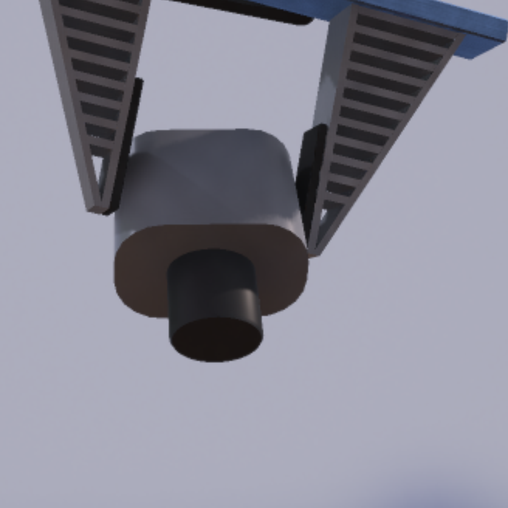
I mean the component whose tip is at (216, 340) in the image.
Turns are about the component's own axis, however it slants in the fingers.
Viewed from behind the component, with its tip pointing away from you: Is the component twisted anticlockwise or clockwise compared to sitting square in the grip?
clockwise

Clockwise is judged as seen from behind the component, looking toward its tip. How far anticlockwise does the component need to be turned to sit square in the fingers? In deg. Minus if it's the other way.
17

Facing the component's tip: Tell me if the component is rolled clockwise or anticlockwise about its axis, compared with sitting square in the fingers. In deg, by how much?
anticlockwise, 17 deg

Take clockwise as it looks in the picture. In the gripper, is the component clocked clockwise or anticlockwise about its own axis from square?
anticlockwise
